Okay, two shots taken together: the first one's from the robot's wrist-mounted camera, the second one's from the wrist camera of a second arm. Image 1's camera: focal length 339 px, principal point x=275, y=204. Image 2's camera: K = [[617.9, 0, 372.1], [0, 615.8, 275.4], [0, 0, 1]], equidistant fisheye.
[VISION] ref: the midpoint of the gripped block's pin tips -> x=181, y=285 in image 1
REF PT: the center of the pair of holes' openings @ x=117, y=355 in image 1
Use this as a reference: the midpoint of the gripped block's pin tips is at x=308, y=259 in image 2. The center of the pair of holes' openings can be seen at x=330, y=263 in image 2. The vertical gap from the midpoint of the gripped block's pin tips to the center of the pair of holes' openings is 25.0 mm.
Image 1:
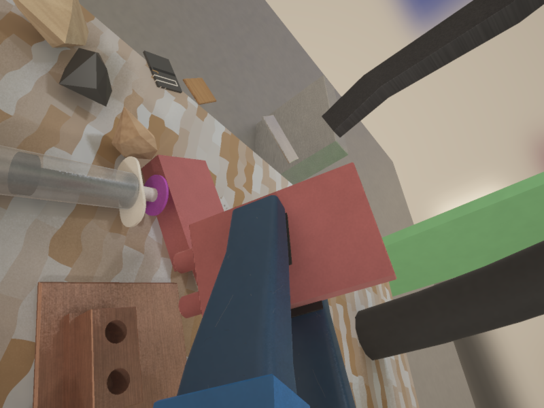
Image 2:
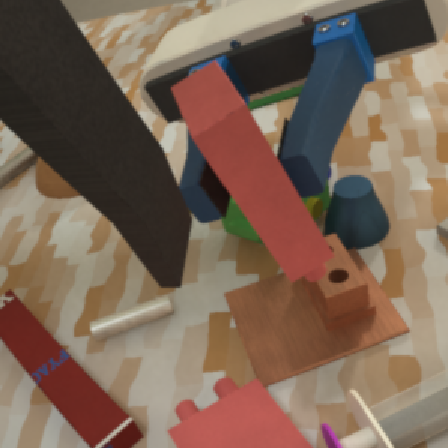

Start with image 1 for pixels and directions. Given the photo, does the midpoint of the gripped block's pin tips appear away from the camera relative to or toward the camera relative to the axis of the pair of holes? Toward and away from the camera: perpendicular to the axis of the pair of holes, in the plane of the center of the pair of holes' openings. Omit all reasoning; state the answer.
away

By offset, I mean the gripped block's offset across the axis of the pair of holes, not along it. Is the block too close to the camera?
No.

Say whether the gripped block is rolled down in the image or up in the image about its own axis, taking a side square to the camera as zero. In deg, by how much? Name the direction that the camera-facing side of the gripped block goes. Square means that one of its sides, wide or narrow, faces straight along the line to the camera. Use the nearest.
up, 14.8°

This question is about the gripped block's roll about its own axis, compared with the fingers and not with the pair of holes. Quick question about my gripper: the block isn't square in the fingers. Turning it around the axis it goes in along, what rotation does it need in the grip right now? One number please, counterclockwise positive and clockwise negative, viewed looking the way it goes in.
-27.7°

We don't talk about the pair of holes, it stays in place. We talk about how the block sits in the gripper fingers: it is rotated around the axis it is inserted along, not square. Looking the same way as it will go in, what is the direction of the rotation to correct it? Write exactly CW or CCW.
CW

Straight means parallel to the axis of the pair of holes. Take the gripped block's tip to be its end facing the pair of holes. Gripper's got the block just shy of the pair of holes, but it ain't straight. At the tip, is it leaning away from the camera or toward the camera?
Toward

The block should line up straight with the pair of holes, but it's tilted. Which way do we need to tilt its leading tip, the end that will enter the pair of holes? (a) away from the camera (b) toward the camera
a

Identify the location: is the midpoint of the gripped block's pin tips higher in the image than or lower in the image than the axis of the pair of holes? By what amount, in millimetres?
higher, 15.2 mm

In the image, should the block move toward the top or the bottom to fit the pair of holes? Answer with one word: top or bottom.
bottom
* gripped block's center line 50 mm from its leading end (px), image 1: x=294, y=247
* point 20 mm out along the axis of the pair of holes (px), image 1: x=147, y=344
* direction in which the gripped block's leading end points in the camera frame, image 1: [-0.91, 0.34, 0.25]
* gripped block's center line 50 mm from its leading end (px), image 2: x=248, y=165
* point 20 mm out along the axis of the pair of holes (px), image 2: x=325, y=228
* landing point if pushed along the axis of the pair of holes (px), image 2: x=316, y=303
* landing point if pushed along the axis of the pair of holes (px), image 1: x=146, y=302

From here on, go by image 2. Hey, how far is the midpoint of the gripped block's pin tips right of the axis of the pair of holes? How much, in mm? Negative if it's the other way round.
-8.8

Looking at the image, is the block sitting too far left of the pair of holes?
Yes

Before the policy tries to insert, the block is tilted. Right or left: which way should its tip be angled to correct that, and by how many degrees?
Left, 16.3 degrees

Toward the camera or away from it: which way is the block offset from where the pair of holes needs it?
Toward

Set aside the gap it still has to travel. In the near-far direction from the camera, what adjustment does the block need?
Move it farther from the camera.
